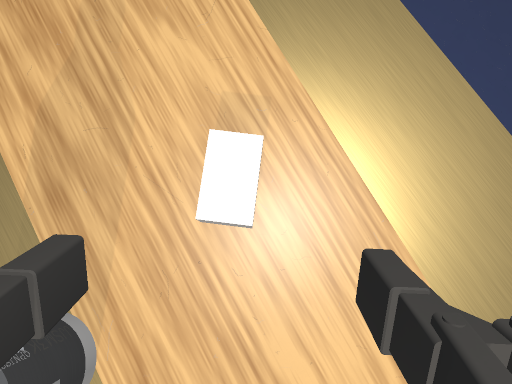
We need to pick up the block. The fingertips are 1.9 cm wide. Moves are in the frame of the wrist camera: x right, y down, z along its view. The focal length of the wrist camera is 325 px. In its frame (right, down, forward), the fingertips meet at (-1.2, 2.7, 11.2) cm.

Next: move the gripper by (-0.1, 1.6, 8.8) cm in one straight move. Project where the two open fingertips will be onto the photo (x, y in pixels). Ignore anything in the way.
(159, 258) and (311, 265)

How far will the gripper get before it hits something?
All the way
